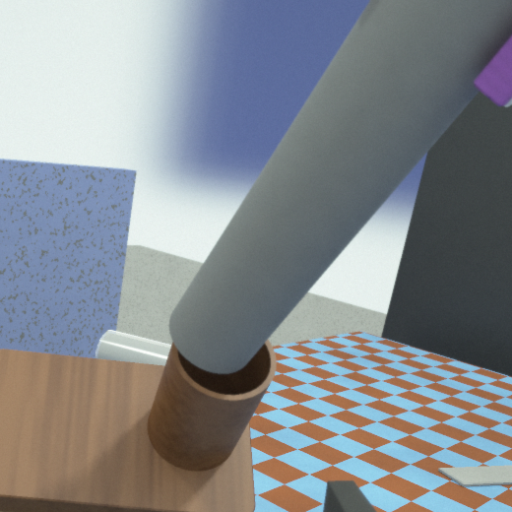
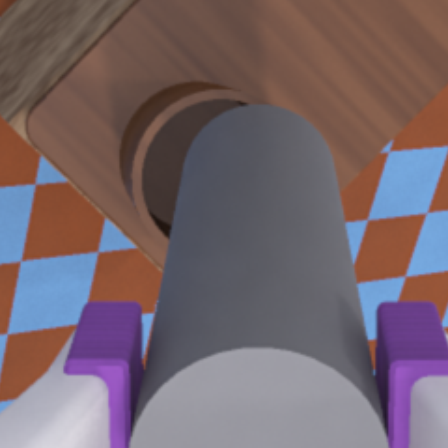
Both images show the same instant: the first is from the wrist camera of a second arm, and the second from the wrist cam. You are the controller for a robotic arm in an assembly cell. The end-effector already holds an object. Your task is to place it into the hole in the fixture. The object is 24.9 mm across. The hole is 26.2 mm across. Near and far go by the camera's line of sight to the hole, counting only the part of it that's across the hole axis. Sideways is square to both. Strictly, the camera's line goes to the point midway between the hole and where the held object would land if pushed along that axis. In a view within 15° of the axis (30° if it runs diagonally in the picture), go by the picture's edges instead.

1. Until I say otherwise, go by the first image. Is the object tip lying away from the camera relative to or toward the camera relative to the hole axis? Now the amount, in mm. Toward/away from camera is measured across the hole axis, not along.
Away, 2.5 mm
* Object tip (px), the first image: [211, 335]
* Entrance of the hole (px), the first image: [224, 354]
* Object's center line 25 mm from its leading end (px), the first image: [253, 277]
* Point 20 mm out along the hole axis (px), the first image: [244, 309]
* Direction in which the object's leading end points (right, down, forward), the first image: [-0.31, 0.52, 0.79]
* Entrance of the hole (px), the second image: [221, 179]
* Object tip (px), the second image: [258, 179]
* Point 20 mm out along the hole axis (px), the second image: [235, 191]
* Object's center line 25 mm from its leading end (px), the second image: [258, 219]
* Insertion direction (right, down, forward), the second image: [-0.08, -0.16, 0.98]
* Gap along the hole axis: 2.6 mm
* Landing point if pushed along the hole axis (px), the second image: [256, 178]
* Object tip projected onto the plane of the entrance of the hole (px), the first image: [208, 341]
